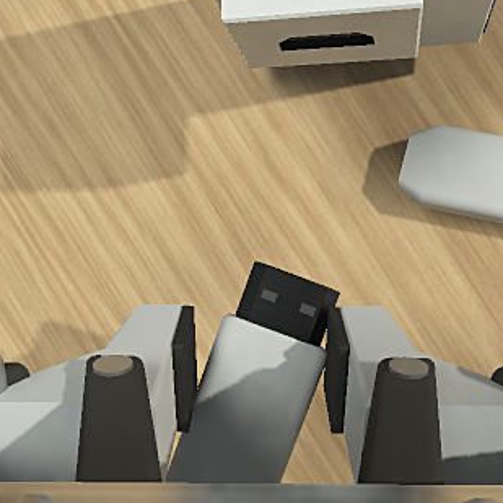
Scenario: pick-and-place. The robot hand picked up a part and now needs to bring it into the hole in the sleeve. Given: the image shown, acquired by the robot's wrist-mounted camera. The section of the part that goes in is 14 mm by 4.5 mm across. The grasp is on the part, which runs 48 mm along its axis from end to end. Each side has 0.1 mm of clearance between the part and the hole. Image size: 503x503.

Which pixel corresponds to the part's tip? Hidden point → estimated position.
[297, 276]
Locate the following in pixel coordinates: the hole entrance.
[325, 41]
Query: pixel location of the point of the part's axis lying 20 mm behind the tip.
[252, 397]
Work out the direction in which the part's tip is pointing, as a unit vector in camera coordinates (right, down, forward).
[0.34, -0.93, -0.10]
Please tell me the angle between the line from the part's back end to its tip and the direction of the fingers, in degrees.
70
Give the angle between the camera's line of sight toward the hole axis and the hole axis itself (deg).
68
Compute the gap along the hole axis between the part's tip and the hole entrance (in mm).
35.1
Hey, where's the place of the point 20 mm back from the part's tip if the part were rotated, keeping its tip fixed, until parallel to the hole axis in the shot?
[295, 405]
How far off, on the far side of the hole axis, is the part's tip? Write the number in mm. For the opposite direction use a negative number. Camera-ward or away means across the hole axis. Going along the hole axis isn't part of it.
-1.6
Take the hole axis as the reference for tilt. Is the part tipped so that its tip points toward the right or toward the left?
Its tip points toward the right.
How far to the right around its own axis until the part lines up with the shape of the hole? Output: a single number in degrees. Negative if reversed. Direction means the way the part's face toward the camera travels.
-11
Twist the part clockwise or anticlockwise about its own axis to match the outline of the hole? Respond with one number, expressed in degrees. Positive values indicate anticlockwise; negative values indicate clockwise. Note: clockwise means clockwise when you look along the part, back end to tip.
11
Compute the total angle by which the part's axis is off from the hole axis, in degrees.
20
